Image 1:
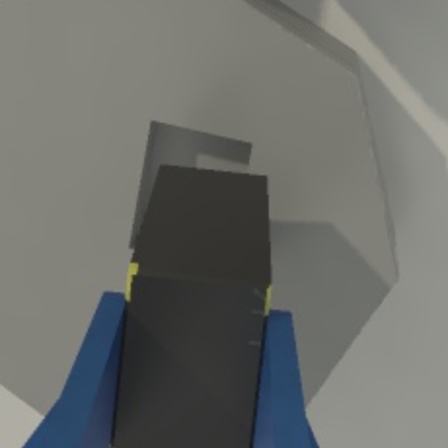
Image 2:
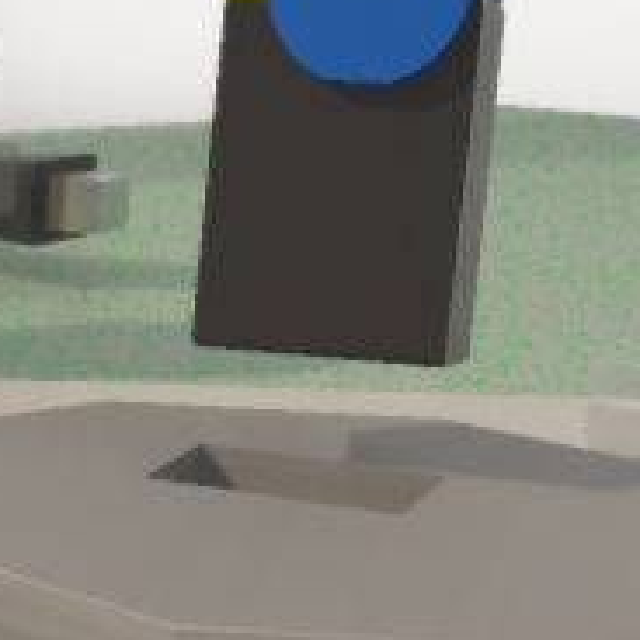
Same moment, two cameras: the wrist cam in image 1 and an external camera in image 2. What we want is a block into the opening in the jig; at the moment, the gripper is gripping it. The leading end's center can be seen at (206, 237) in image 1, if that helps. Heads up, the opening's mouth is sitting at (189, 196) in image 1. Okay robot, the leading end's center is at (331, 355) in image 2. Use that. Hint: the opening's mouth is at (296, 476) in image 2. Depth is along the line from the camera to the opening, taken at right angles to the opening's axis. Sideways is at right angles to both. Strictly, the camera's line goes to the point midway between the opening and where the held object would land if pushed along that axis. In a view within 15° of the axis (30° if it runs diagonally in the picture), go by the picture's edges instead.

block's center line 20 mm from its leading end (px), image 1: (197, 309)
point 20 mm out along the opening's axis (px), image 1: (161, 255)
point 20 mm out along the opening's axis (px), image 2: (318, 255)
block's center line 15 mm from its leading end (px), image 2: (348, 188)
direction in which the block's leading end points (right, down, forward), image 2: [-0.07, 0.99, 0.12]
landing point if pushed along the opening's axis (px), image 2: (320, 467)
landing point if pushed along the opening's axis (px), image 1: (218, 208)
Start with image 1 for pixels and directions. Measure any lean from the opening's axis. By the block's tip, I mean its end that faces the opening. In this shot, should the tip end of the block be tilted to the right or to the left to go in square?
It should be tilted to the right.
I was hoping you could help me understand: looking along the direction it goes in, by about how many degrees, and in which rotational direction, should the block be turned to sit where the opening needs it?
4° clockwise
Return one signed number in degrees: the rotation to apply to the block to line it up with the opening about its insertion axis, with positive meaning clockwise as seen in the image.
4
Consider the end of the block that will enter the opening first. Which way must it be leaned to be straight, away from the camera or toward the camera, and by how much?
Toward the camera, 3°
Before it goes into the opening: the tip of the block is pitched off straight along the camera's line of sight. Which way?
Away from the lens
